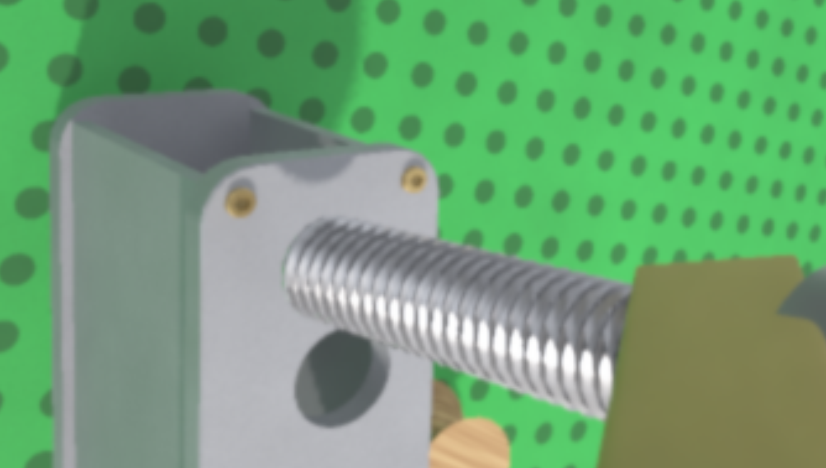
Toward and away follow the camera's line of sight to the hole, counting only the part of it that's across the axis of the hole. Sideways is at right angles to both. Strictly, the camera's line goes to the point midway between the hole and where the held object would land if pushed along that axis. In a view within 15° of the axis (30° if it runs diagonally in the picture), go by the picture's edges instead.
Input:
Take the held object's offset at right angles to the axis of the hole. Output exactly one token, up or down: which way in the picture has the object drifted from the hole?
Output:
up
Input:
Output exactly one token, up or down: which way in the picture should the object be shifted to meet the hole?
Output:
down
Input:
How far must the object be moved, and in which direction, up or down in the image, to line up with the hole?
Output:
13 mm down
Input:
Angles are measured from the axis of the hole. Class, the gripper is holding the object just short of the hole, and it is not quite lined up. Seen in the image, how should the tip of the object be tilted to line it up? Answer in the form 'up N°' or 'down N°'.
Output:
up 6.2°
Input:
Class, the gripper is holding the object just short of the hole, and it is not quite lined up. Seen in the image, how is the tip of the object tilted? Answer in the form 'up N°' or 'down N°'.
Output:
down 6.2°
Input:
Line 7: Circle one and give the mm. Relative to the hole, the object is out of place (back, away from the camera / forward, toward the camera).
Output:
Forward, toward the camera, 22 mm
